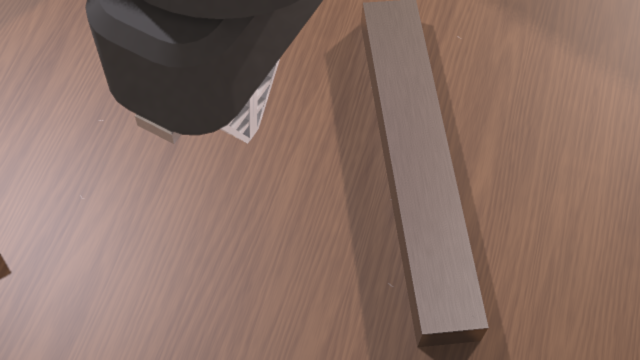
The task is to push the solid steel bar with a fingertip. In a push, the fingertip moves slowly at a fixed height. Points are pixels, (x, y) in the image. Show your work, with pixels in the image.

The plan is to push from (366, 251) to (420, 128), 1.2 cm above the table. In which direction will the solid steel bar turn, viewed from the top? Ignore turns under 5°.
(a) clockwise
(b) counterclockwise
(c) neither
Center of mass: (416, 156)
Looking along the push, its line passes 0.4 cm left of the center of mass.
That leaves almost no lever to turn it.
Answer: c
